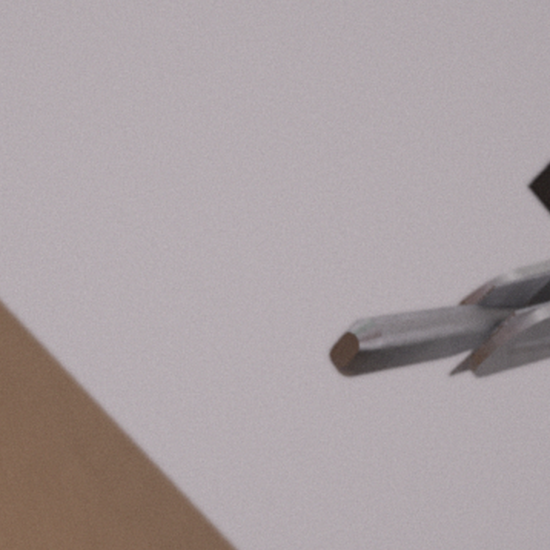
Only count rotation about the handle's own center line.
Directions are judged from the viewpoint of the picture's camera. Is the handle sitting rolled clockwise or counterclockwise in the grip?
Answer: counterclockwise
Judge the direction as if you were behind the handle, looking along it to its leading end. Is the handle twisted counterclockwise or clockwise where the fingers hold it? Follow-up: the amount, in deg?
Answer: clockwise, 5°
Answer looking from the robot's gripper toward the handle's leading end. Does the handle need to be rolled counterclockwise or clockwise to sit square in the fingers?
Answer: counterclockwise
